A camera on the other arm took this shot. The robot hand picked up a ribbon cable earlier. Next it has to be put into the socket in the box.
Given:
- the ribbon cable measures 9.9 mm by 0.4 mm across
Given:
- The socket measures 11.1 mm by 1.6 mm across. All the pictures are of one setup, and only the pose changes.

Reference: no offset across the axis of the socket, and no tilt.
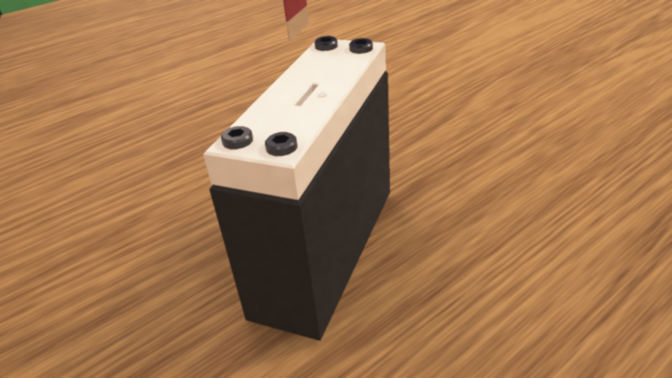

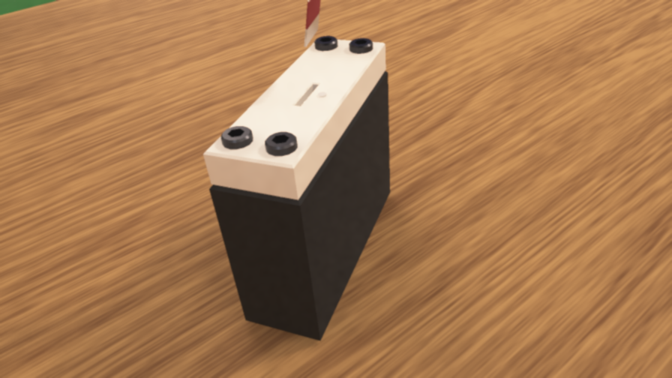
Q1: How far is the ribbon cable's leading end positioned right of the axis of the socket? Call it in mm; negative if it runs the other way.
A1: 3
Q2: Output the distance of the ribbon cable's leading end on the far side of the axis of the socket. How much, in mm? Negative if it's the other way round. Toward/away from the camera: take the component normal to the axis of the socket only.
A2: 5
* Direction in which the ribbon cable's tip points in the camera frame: [-0.10, 0.76, 0.64]

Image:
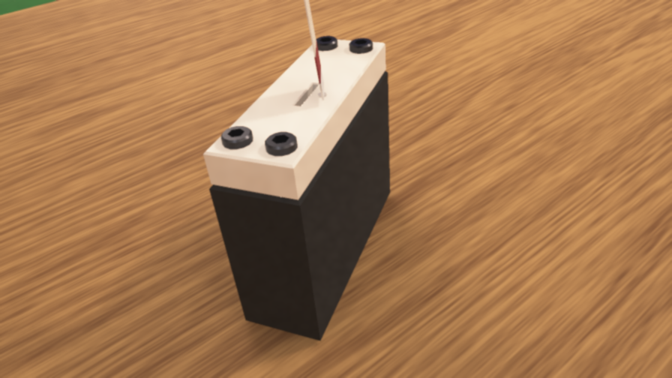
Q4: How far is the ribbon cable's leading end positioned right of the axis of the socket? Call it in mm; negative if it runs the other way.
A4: 4
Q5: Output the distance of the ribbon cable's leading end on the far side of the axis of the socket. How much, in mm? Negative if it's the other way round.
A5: -2
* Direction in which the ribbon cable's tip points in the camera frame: [0.16, 0.81, 0.57]

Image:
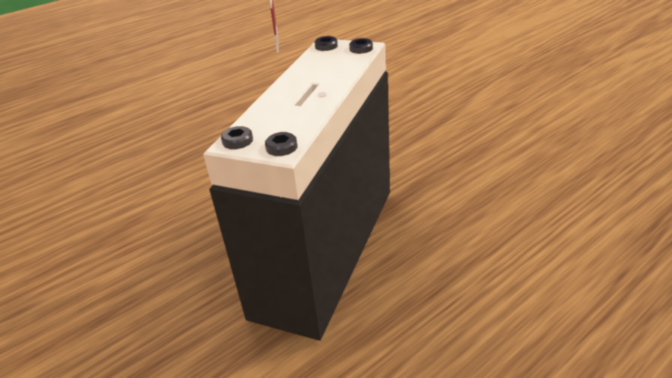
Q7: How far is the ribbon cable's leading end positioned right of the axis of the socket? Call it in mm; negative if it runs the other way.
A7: -5
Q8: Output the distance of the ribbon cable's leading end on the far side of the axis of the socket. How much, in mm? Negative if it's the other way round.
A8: 10
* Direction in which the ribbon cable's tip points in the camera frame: [0.08, 0.80, 0.60]

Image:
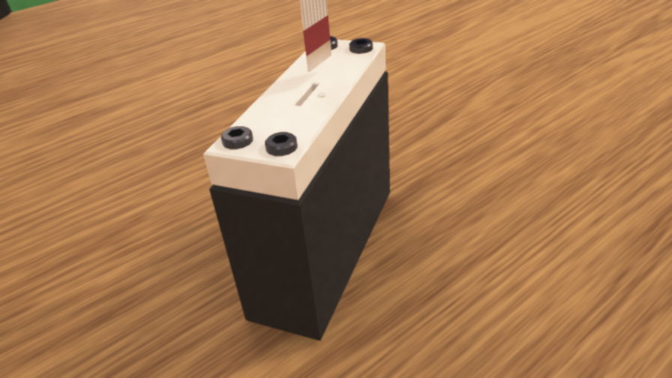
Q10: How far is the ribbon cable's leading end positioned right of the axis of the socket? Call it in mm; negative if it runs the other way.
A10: 4
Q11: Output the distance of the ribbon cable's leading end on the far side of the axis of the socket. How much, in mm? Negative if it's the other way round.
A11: 8
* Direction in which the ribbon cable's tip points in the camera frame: [0.08, 0.79, 0.61]

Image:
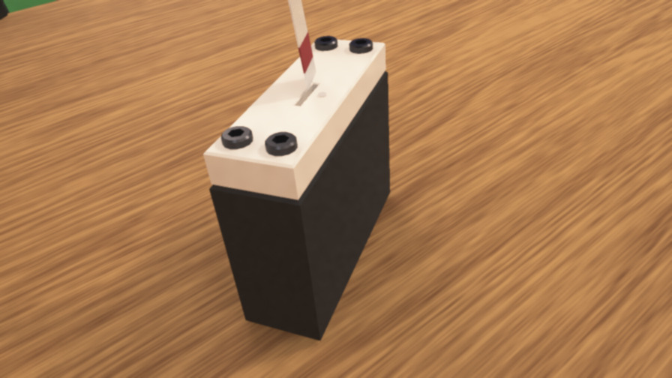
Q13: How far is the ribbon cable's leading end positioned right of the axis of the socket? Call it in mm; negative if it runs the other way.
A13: 2
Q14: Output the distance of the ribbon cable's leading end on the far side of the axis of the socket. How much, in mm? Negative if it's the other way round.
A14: 4
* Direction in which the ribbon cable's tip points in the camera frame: [0.18, 0.81, 0.56]

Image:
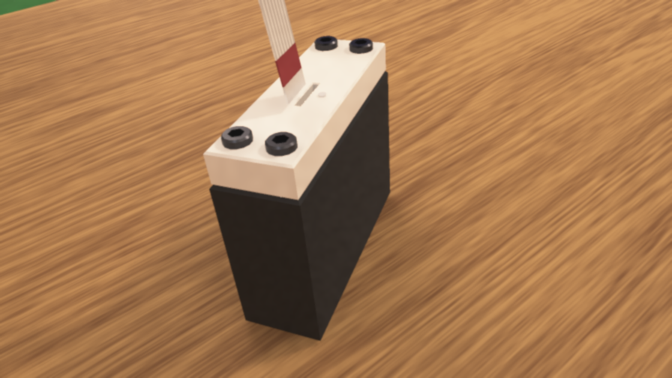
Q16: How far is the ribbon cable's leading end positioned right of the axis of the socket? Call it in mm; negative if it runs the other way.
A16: -2
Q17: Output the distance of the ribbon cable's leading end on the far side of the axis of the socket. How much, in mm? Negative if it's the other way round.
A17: -3
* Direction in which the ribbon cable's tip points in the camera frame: [0.21, 0.81, 0.55]
